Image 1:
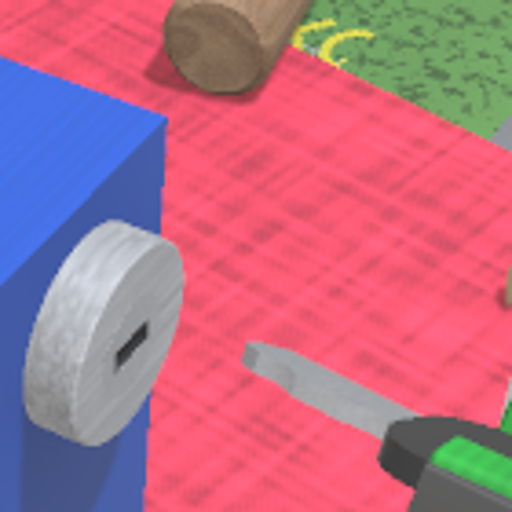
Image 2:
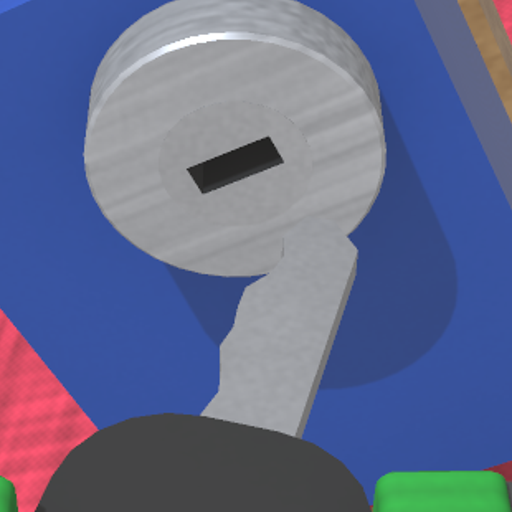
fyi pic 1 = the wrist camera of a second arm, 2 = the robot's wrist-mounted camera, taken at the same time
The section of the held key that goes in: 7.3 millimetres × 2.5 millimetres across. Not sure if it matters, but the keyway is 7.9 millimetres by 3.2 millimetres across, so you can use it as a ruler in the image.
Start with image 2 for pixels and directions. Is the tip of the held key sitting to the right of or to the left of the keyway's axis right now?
right
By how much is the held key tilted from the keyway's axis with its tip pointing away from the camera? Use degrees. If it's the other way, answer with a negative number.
1
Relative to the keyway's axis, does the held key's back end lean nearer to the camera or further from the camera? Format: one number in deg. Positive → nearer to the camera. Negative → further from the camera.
1
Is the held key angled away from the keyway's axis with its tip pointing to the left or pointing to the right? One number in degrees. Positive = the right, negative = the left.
15
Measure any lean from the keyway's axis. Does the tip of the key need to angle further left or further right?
Further left
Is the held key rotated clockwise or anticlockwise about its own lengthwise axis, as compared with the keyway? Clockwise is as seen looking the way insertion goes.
clockwise
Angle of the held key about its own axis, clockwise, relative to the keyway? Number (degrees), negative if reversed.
27
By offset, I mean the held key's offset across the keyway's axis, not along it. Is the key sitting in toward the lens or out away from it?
in
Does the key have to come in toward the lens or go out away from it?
out
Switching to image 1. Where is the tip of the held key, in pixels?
(249, 352)
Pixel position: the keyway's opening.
(131, 345)
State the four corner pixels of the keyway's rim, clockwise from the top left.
(148, 317), (147, 337), (113, 374), (114, 354)
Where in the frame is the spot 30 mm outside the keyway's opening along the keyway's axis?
(358, 439)
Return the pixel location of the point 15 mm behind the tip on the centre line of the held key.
(346, 401)
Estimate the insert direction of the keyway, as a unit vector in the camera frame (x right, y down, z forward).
[-0.84, -0.41, 0.36]
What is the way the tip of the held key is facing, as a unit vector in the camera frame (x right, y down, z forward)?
[-0.68, -0.47, 0.56]
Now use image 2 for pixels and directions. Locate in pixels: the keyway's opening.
(235, 165)
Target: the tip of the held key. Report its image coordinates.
(319, 230)
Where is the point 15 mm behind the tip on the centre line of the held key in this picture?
(273, 356)
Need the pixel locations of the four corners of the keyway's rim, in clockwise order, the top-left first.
(186, 168), (269, 135), (284, 162), (202, 194)
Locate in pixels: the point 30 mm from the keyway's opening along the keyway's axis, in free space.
(236, 417)
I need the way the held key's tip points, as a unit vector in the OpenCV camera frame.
[0.25, -0.64, 0.72]
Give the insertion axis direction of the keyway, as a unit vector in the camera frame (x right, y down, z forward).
[-0.02, -0.68, 0.74]
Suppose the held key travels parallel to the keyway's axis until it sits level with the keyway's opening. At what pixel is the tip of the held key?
(313, 141)
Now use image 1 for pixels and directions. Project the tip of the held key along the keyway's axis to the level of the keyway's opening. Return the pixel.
(161, 316)
